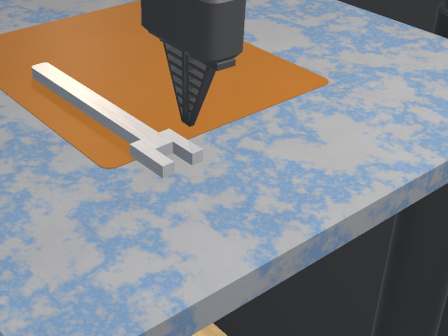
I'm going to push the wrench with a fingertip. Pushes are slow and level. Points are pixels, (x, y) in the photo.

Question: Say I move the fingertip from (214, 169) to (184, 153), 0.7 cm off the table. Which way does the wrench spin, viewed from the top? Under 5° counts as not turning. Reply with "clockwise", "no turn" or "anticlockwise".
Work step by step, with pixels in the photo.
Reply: In the photo, it goes mostly left.
The center of mass is at (109, 115).
The push's line passes through the center of mass.
Pushing left, through the center of mass, slides it with almost no turn.
Answer: no turn
